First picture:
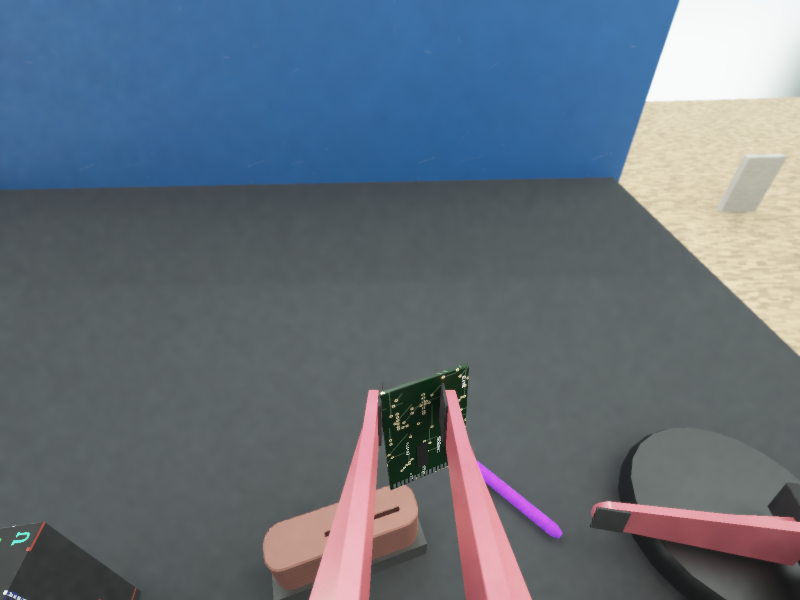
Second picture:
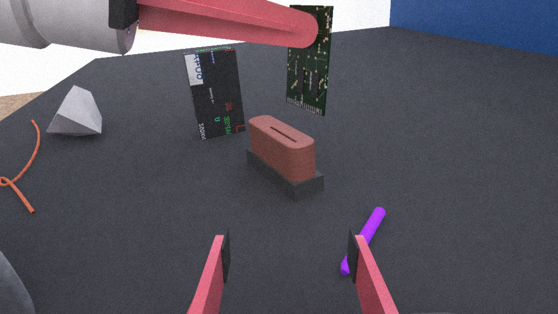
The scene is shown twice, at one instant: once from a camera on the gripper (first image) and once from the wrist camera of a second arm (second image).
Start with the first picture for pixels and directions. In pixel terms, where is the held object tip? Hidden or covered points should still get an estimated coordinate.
[427, 473]
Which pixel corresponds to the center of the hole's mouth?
[363, 520]
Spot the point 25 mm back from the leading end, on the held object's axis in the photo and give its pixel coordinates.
[426, 439]
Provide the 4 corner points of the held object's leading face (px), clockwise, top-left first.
[389, 487], [461, 457], [463, 460], [390, 490]
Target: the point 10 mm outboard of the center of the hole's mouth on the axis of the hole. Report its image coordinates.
[361, 512]
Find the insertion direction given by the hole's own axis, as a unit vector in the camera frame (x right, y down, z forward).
[0.02, 0.77, 0.63]
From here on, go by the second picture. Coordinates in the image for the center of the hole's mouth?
[282, 133]
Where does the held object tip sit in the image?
[304, 108]
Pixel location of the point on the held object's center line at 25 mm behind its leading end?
[306, 69]
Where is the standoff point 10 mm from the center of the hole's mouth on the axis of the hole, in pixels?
[281, 121]
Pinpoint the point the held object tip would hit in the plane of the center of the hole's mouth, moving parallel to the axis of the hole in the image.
[306, 148]
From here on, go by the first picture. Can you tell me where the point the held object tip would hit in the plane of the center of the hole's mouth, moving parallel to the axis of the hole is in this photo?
[426, 501]
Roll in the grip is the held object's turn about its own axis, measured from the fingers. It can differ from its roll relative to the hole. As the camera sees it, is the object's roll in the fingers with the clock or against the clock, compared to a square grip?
against the clock
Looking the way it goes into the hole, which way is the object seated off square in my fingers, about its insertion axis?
Counterclockwise
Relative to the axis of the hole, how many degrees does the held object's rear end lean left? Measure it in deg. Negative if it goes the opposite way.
1
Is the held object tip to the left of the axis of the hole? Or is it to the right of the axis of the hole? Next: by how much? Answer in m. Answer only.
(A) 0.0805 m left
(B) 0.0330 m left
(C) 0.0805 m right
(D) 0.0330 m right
D
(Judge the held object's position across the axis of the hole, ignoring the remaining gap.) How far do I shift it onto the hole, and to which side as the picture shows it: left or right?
33.0 mm to the left
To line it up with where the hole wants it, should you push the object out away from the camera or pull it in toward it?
Pull in
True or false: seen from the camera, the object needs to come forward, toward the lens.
True
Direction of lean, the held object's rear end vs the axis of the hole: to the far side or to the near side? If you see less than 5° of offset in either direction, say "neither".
Far side
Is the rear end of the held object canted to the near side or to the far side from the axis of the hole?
Far side
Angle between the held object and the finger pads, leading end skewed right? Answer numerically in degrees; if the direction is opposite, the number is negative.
3
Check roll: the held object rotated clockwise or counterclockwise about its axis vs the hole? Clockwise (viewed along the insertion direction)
Counterclockwise
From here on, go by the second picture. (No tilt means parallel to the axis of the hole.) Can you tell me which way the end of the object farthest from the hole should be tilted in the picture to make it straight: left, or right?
Left
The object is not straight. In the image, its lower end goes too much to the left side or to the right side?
left
